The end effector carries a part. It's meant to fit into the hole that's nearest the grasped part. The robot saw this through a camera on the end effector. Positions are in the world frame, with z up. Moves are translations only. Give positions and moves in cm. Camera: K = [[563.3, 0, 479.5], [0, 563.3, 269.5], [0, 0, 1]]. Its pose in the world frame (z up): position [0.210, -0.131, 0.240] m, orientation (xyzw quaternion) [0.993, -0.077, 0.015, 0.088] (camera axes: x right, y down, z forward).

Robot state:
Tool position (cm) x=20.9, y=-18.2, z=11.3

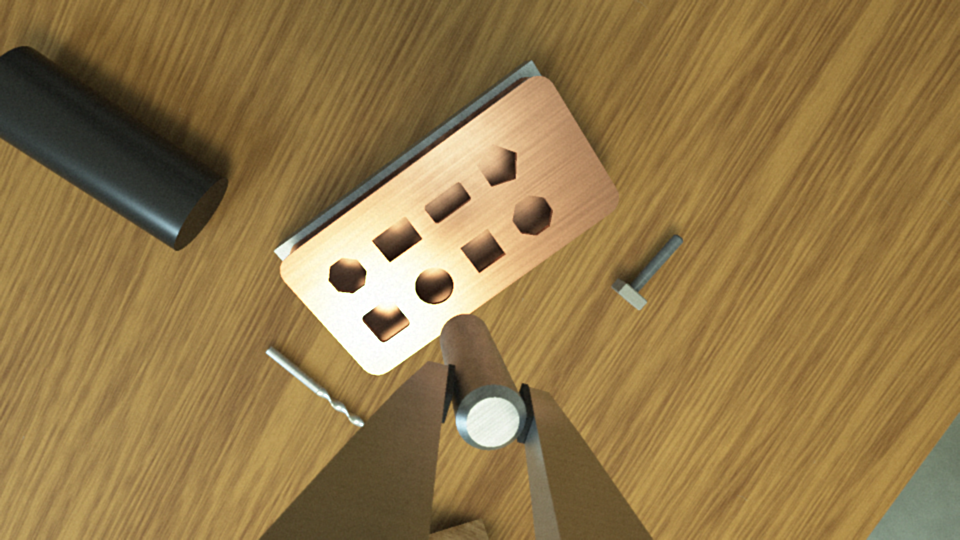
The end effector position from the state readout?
x=20.9, y=-18.2, z=11.3
